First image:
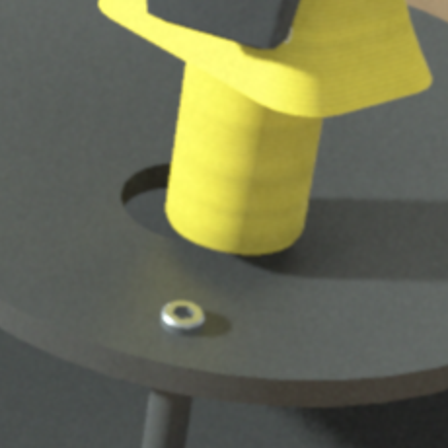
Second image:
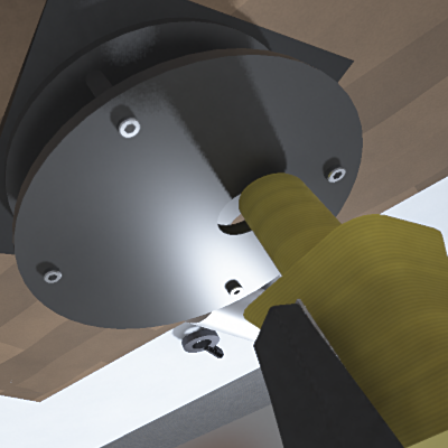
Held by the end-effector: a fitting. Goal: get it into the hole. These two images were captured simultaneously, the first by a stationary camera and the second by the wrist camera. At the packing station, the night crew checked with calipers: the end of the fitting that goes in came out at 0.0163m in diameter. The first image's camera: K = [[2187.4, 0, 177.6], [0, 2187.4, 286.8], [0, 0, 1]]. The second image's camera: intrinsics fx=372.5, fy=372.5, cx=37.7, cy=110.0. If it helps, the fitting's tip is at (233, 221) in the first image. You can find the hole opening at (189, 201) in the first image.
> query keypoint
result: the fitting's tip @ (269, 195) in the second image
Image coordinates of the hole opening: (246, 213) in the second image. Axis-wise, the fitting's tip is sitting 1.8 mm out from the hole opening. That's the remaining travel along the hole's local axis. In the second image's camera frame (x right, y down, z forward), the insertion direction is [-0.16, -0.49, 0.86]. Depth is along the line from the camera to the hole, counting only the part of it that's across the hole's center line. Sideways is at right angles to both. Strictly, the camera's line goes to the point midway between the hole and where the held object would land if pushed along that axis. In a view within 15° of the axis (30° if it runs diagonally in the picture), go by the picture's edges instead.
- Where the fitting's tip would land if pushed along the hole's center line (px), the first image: (231, 234)
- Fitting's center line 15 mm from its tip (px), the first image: (252, 106)

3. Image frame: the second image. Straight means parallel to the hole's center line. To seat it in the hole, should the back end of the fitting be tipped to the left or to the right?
right

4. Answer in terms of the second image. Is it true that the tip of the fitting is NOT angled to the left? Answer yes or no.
yes

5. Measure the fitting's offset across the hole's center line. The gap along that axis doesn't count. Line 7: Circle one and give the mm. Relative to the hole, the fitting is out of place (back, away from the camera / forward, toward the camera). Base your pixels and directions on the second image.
Forward, toward the camera, 3.4 mm
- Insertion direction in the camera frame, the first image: [-0.11, 0.80, 0.59]
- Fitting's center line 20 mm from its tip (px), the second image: (323, 265)
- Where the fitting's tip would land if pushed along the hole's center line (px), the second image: (264, 190)
